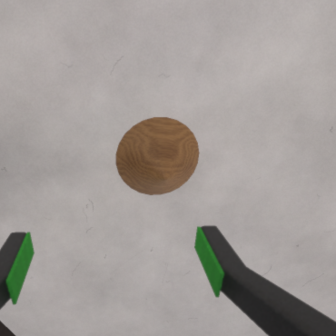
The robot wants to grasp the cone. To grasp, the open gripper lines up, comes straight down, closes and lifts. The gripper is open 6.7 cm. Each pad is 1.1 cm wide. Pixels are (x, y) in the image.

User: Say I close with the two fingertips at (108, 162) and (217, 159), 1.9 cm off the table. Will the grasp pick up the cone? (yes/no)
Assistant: no
